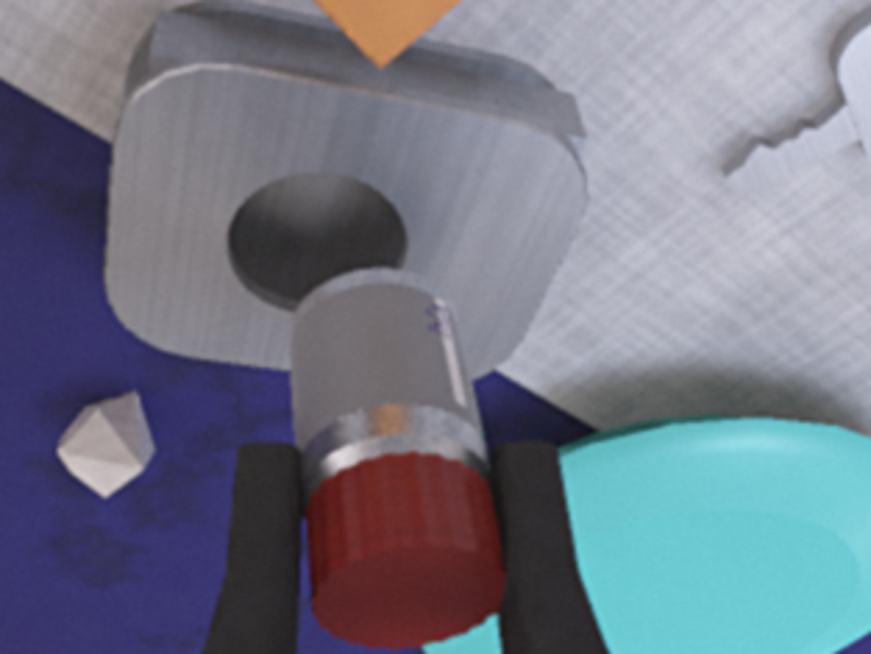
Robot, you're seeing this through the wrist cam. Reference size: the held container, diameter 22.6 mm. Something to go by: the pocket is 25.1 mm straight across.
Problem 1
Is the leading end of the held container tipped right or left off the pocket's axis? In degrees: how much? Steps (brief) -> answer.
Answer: Leading end at [371, 323]
30 mm back along its center line: [396, 501]
If it were straight, that would be at [384, 501]
The difference has a component of 12.2 px right
At about 8.61 px/mm, that's 12.2 / 8.61 = 1.4 mm
Its tail end leans asin(1.4 / 30) = 3° that way, so its leading end points left
Answer: 3° left
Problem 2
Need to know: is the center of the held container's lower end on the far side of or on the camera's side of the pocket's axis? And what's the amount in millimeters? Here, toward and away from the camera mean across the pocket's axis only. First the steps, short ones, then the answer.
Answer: Leading end at [371, 323], pocket at [317, 248]
Gap along the axis ≈ 10.4 mm
Pushed straight in, it lands at [368, 273]
Its miss has a component of 27.2 px away from the camera
Scale that way ≈ 5.54 px/mm
Offset = 27.2 / 5.54 = 4.9 mm
Answer: 4.9 mm to the far side
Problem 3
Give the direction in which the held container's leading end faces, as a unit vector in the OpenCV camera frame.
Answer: [-0.08, -0.76, 0.65]
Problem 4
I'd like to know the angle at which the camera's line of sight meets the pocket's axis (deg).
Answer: 39
